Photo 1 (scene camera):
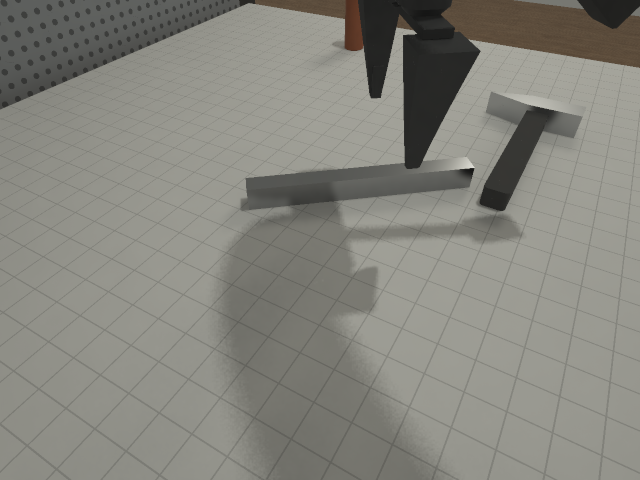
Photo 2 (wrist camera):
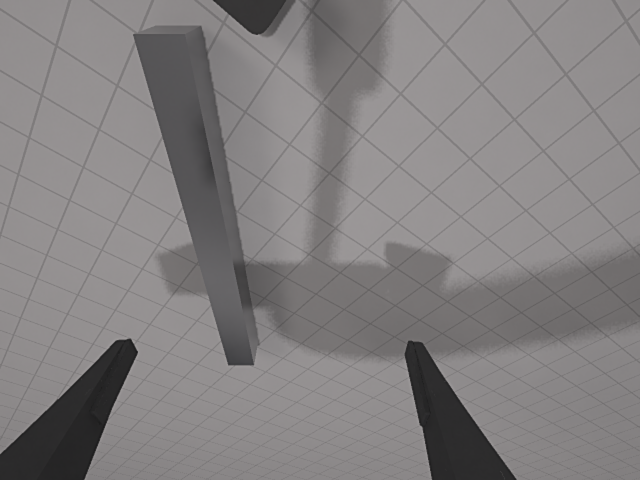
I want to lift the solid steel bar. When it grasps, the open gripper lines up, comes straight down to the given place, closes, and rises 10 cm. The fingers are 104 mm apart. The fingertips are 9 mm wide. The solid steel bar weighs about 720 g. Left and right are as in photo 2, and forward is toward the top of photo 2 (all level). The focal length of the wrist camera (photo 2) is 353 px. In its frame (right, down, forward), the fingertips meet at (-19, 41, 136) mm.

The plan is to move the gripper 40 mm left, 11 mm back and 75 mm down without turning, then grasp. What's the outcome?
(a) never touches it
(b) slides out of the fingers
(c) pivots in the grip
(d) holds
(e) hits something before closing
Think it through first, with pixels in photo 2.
Open fingertips: (126, 245) and (308, 246)
Their height above the table: 14 mm
Way in: clear.
The fingers overlap it by 9 mm from their tips.
Width at the pads: 18 mm
Once gripped, the pads press on it head-on.
Weight: about 720 g
Center of mass: (218, 243), 0 mm horizontally from the middle of where it's gripped
The pads can hold that.
Answer: d

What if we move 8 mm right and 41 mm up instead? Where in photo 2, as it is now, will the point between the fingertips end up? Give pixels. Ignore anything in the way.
(283, 467)

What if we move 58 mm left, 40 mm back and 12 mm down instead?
(160, 376)

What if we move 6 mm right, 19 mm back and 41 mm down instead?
(294, 299)

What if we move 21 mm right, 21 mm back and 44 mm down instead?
(323, 298)

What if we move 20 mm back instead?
(275, 374)

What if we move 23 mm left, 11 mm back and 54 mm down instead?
(240, 271)

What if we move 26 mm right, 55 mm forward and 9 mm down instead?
(343, 215)
